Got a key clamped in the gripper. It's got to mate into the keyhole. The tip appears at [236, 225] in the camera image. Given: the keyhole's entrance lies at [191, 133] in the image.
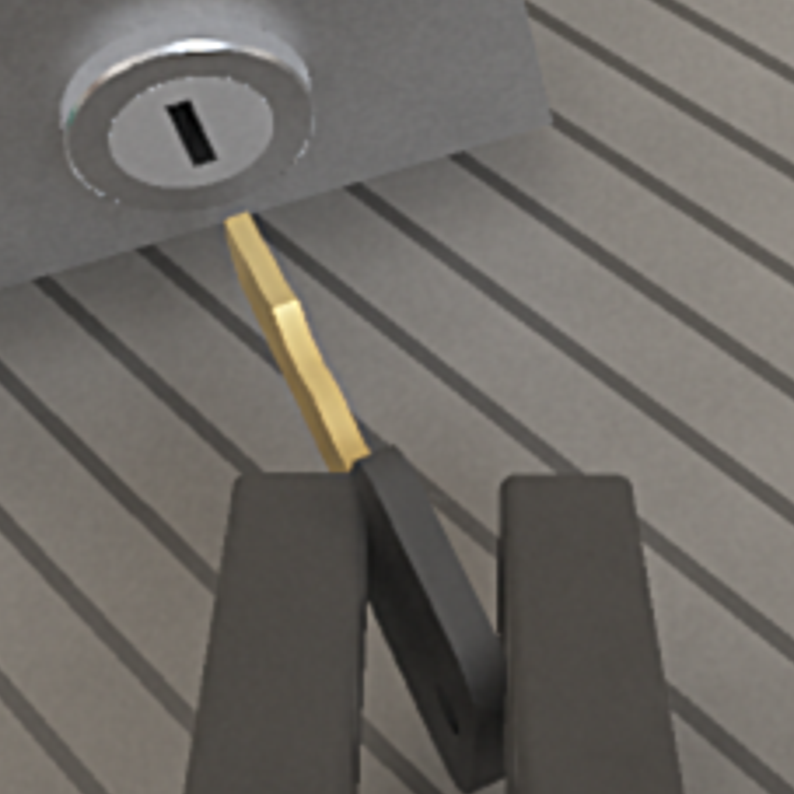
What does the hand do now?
Tilt the key's rear end 13° to the left and 4° toward the viewer, pivoting on its tip. Twist it 12° anticlockwise, as seen from its rear end. Move the key 2.4 mm to the left and 1.2 mm away from the viewer. Then guide it straight in.
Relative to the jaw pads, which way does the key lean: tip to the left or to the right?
left
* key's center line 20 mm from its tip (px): [328, 415]
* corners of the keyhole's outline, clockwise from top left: [164, 106], [190, 98], [218, 160], [193, 167]
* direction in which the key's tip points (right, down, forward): [-0.42, -0.70, 0.58]
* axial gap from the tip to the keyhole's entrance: 12.2 mm
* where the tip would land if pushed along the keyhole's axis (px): [217, 119]
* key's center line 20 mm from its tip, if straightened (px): [273, 423]
